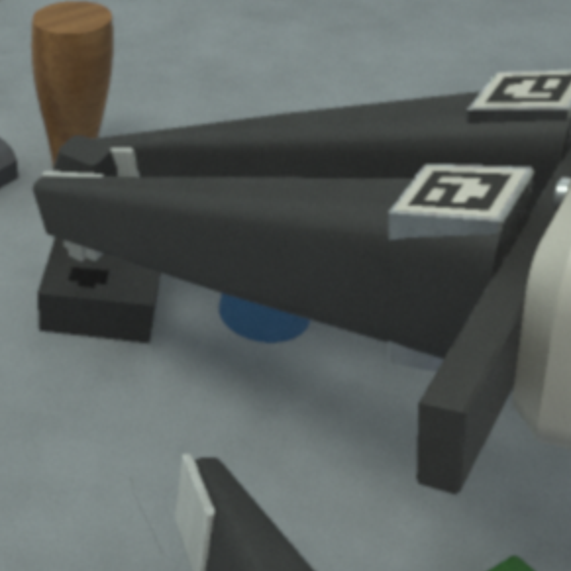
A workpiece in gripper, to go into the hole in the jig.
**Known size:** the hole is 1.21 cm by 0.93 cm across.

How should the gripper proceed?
Swing the workpiece's tail end 6 degrees further from the camera, pivoting on its lower end. Roll it 26 degrees anticlockwise, as seen from its tail end. Shift the workpiece 1 mm to the right and 2 mm further from the camera. Then push it straight in.
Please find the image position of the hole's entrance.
[88, 275]
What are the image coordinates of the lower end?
[85, 248]
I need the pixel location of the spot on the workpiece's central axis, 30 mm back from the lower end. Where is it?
[85, 166]
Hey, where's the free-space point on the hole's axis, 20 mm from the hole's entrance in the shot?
[89, 222]
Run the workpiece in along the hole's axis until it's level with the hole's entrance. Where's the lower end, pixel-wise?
[85, 279]
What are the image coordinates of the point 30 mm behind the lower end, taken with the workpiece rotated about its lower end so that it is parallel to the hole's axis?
[86, 159]
